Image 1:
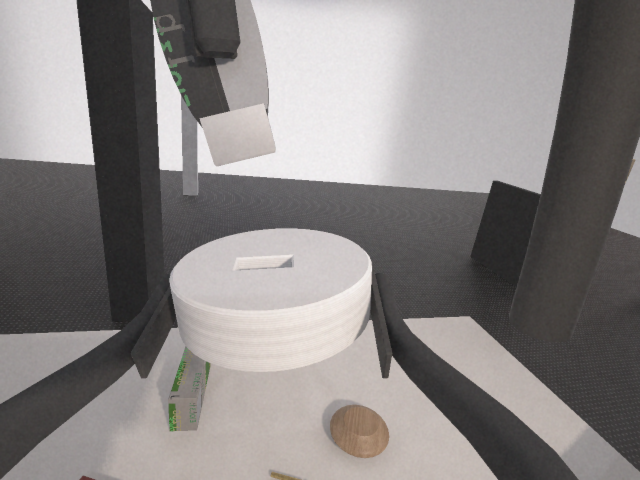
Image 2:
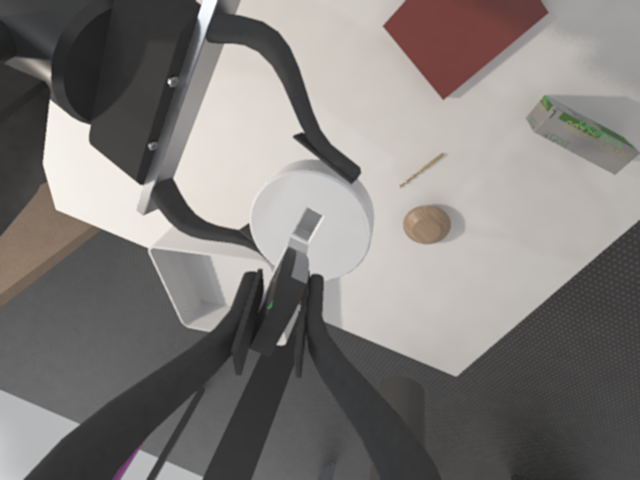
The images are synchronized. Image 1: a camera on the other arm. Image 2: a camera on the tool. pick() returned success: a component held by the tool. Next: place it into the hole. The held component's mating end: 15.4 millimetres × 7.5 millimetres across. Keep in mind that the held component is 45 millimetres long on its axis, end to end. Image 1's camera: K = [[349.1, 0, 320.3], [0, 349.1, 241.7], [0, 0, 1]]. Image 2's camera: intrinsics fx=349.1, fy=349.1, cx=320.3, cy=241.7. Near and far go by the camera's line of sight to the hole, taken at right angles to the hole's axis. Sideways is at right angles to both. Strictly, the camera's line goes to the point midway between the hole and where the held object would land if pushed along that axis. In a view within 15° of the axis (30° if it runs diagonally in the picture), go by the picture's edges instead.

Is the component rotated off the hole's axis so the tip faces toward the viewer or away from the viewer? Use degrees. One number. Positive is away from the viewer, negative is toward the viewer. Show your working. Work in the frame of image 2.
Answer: If it were straight, the component would be seen about 37° from end-on
It's seen about 26° from end-on
Its tail end leans 37 - 26 = 11° toward the viewer, so its tip points away from the viewer
Final answer: +11
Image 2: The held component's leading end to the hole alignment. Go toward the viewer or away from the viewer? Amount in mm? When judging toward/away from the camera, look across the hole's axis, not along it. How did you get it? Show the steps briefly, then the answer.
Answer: Image 2: tip at (290, 257), hole at (307, 225)
Image 1: tip at (247, 158), hole at (264, 262)
Let g be the gap along the axis, d the offset away from image 2's camera, and s the offset to the right in image 2
s ≈ -0.4 mm
In image 2 it looks 13.4 mm out along the axis: 0.52 g + 0.85 d = 13.4
In image 1 it looks 26.5 mm out along the axis: 0.91 g - 0.02 d + 0.41 s = 26.5
Solving: g = 29.3 mm, d = -2.1 mm
Final answer: 2.1 mm away
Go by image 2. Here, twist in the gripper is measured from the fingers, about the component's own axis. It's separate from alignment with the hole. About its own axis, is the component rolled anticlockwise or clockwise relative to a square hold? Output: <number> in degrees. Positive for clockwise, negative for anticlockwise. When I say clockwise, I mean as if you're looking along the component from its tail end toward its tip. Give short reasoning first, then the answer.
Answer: Across its tip, its midline runs from (282, 253) to (299, 261)
Square in the fingers, that would run from (281, 256) to (300, 257)
So it's rolled about 25° clockwise
Final answer: +25
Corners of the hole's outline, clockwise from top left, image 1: (238, 258), (291, 255), (291, 266), (234, 269)
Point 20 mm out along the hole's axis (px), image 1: (258, 193)
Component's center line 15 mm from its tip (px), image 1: (229, 96)
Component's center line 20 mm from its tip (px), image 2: (283, 283)
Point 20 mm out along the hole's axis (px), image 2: (296, 248)
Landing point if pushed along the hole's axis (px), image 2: (308, 221)
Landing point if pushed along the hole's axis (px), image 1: (257, 263)
